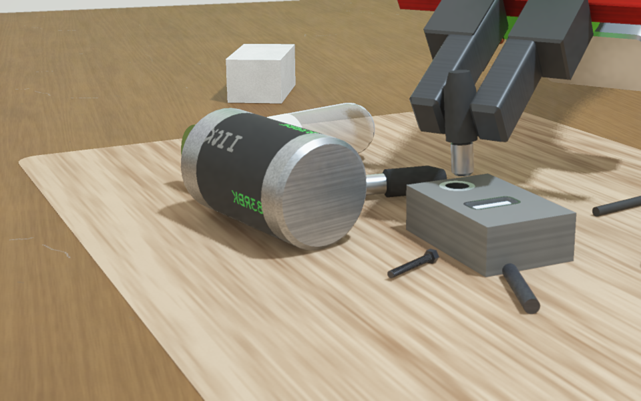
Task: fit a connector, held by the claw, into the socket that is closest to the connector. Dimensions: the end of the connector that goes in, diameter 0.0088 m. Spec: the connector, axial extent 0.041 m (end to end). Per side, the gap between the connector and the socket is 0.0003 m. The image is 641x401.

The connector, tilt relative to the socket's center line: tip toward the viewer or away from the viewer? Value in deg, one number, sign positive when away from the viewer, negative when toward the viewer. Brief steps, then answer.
Tip at (462, 174)
30 mm back along its center line: (460, 99)
If it were straight, that would be at (464, 99)
The difference has a component of 0.5 px away from the viewer
At about 0.53 px/mm, that's 0.5 / 0.53 = 0.9 mm
Its tail end leans asin(0.9 / 30) = 2° that way, so its tip points toward the viewer
=> -2
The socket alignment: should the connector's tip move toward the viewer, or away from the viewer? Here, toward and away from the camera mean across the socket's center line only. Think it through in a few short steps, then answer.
Tip at (462, 174), socket at (457, 185)
Gap along the axis ≈ 3.5 mm
Pushed straight in, it lands at (462, 183)
Its miss has a component of 2.9 px away from the viewer
Scale that way ≈ 0.71 px/mm
Offset = 2.9 / 0.71 = 4.1 mm
=> Toward
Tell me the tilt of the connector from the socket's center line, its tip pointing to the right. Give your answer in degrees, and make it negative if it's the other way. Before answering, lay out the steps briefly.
Tip at (462, 174)
30 mm back along its center line: (460, 99)
If it were straight, that would be at (464, 99)
The difference has a component of 4.7 px to the left
At about 2.6 px/mm, that's 4.7 / 2.6 = 1.8 mm
Its tail end leans asin(1.8 / 30) = 3° that way, so its tip points to the right
=> 3
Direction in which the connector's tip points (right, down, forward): [0.07, 0.96, 0.25]
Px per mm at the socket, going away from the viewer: 0.7
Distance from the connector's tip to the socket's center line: 4.7 mm
